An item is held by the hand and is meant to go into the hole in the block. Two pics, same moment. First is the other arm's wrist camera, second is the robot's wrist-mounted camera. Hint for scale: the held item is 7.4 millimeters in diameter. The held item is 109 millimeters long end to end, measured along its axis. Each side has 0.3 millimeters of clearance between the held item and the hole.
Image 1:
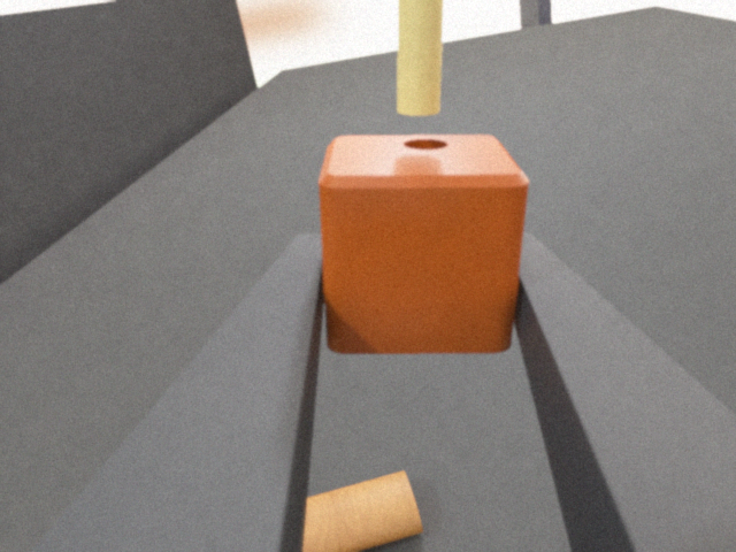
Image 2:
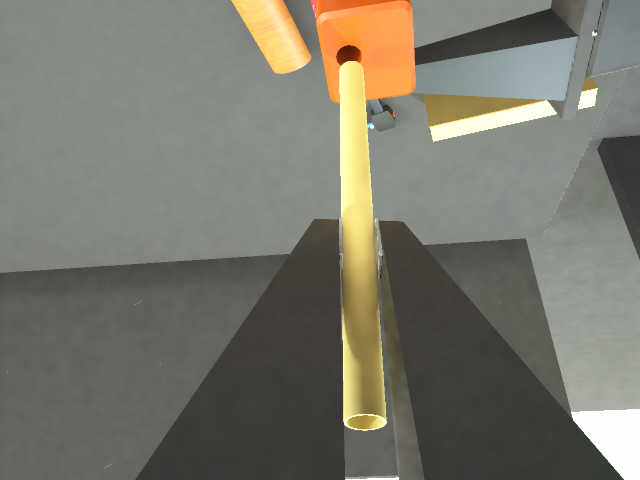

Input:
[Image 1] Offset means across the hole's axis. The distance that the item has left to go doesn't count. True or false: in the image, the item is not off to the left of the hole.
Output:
False
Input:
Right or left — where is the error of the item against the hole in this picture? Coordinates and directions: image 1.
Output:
Left
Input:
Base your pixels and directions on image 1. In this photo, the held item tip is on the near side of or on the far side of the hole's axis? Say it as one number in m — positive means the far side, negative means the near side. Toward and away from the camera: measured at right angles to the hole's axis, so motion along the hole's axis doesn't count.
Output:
-0.0006
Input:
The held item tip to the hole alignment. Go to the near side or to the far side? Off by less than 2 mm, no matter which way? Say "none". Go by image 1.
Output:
none
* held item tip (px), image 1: [418, 111]
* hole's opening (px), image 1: [425, 144]
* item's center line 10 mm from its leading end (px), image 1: [419, 50]
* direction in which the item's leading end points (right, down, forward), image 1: [0.01, 0.90, 0.43]
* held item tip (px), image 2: [351, 71]
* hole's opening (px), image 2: [349, 57]
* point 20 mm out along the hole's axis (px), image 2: [350, 94]
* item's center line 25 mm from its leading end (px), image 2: [353, 121]
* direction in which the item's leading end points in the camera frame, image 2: [0.01, -0.76, 0.65]
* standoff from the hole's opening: 0.0059 m
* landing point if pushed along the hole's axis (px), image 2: [351, 61]
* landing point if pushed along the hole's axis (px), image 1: [417, 144]
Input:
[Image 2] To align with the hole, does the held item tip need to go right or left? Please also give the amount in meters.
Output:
0.0006 m left
